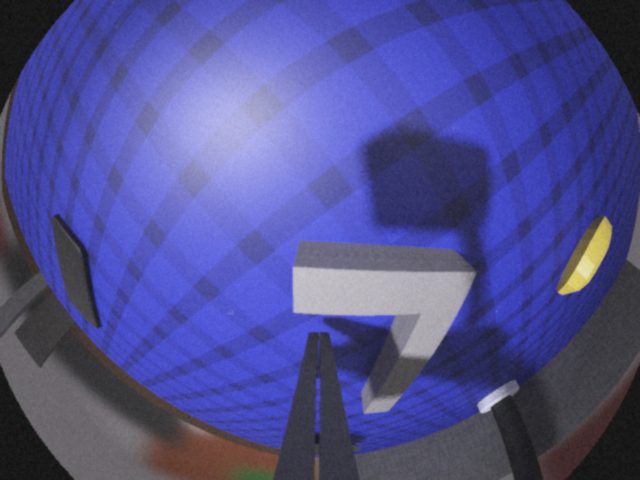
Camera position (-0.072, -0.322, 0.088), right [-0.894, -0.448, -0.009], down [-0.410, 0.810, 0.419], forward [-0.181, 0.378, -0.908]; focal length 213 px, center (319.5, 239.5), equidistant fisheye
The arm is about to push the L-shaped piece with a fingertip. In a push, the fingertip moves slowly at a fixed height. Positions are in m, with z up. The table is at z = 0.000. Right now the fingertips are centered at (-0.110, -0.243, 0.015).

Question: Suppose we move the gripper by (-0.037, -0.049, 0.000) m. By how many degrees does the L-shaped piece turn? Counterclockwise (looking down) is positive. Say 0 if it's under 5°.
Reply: -9

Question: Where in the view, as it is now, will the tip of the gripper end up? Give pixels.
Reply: (432, 290)
